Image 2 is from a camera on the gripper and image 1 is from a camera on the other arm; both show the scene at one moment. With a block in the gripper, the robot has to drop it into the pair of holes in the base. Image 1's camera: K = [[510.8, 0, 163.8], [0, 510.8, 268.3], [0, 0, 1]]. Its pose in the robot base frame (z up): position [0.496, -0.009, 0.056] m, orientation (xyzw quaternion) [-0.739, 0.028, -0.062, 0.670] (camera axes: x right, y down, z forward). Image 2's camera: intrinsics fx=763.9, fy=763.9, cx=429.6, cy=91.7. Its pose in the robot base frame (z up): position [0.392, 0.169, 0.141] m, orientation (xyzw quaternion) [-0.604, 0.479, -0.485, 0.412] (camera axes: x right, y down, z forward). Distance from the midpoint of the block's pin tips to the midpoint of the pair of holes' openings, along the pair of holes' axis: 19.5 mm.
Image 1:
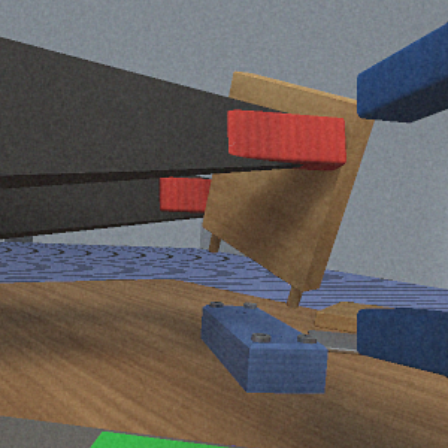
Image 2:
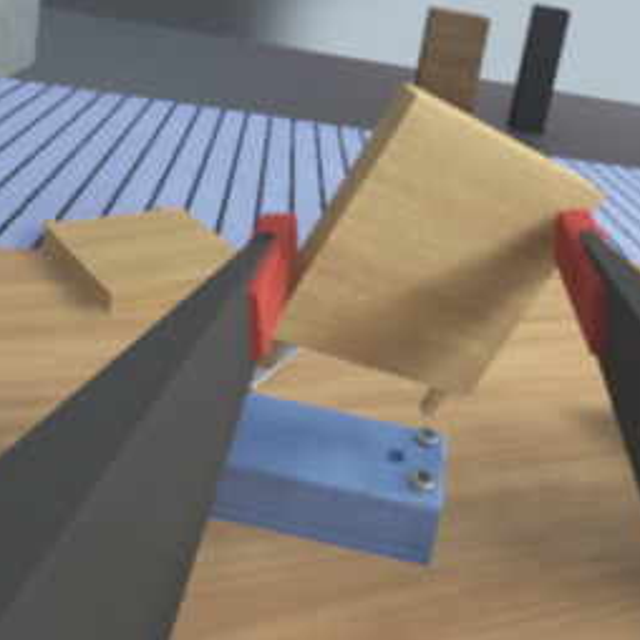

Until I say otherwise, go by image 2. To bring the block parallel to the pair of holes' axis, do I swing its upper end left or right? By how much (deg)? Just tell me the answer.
Left, 21°
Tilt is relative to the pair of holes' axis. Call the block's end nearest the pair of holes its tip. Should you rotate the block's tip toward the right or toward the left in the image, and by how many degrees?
Toward the right, 21°
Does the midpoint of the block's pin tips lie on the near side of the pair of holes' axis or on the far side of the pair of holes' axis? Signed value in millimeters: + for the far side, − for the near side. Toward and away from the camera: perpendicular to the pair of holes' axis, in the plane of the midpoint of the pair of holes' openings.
-8
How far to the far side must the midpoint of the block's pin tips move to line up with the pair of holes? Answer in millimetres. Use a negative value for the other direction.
8
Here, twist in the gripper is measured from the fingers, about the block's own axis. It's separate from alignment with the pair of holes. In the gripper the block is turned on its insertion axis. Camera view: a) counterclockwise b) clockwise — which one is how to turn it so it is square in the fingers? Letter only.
b
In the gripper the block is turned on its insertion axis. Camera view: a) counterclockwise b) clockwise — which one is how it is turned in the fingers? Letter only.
a
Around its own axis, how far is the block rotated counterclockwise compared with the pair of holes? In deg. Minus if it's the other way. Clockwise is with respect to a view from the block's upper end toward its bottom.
27
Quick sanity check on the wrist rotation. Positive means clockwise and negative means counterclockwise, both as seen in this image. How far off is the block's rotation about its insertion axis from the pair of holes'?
-27°
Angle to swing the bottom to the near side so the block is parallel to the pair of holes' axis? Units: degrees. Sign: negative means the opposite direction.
-2
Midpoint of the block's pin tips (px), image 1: (249, 277)
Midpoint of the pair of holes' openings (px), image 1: (256, 323)
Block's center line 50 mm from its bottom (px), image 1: (282, 147)
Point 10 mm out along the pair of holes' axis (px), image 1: (257, 298)
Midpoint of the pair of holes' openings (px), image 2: (304, 435)
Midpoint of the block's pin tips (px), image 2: (348, 389)
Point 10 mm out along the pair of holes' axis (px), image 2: (310, 400)
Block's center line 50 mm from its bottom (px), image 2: (463, 214)
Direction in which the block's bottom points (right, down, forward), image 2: [-0.53, 0.84, 0.12]
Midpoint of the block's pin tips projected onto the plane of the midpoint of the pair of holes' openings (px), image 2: (334, 462)
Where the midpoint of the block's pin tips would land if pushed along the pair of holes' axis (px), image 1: (245, 327)
